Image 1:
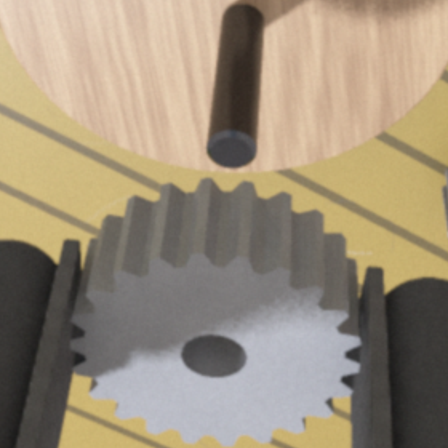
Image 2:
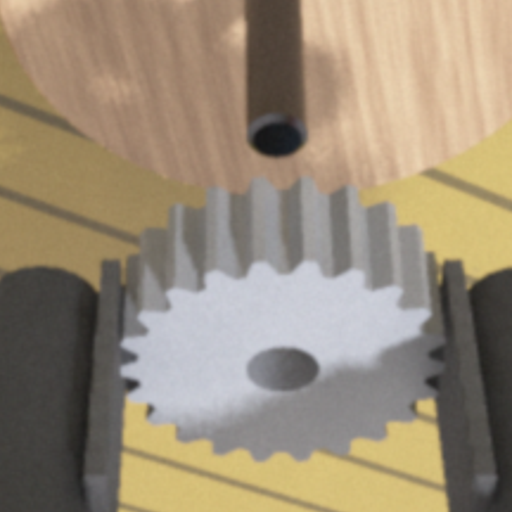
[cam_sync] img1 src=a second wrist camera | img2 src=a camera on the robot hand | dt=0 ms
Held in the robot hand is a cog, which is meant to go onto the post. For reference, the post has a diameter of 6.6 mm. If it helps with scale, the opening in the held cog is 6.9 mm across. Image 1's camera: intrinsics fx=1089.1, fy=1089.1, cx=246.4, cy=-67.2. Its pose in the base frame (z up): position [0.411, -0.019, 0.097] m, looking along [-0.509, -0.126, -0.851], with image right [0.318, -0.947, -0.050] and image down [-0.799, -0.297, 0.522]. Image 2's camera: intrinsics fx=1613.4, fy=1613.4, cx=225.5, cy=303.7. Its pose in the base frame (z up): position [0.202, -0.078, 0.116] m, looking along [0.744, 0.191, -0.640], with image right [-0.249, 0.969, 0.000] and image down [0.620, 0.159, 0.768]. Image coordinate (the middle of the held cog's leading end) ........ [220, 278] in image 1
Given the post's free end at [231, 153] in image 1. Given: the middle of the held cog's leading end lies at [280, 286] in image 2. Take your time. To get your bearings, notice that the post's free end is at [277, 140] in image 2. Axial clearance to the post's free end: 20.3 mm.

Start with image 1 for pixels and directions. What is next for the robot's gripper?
It's lined up and straight, so guide it straight on.
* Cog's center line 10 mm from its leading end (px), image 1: [214, 354]
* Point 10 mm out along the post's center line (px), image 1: [226, 210]
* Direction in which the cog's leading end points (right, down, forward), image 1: [0.05, -0.52, 0.85]
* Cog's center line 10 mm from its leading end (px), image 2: [282, 367]
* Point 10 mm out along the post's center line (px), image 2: [279, 209]
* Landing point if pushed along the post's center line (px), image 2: [276, 140]
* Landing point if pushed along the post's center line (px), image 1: [232, 153]
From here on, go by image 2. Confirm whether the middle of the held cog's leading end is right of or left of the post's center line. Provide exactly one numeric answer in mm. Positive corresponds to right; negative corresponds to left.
-0.1
